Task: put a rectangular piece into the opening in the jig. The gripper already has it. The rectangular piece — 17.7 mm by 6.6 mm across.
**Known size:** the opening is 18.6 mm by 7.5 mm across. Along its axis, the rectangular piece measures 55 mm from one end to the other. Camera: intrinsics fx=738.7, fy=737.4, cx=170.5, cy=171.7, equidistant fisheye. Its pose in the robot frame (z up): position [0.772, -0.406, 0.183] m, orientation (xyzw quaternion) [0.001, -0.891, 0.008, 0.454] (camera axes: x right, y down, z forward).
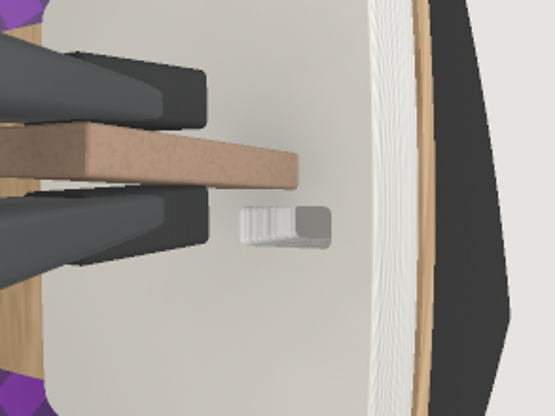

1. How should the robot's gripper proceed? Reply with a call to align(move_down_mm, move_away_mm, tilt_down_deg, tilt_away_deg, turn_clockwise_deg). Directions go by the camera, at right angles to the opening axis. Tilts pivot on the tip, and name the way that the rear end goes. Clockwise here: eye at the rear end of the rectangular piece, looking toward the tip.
align(10.3, -4.6, 2, 0, -1)

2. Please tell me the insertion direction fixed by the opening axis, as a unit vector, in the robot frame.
[-1.00, 0.00, 0.00]

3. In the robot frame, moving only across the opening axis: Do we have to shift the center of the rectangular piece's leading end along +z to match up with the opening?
yes

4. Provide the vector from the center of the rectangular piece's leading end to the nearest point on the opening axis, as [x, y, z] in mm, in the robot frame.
[0.0, 10.1, 5.1]

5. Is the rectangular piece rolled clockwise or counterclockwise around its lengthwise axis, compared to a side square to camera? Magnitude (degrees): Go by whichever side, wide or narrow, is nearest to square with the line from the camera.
4.8° counterclockwise

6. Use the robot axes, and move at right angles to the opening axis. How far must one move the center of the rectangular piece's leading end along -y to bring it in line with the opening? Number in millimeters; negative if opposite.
-10.1
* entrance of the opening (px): (284, 226)
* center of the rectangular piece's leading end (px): (255, 171)
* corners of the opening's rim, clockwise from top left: (239, 205), (331, 206), (331, 249), (240, 245)
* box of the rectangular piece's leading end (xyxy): [214, 152, 299, 189]
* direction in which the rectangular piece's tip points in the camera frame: [0.59, 0.05, 0.81]
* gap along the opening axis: 1.4 mm
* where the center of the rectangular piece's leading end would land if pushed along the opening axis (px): (259, 171)
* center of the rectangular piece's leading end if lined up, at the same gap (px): (280, 227)
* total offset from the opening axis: 11.3 mm
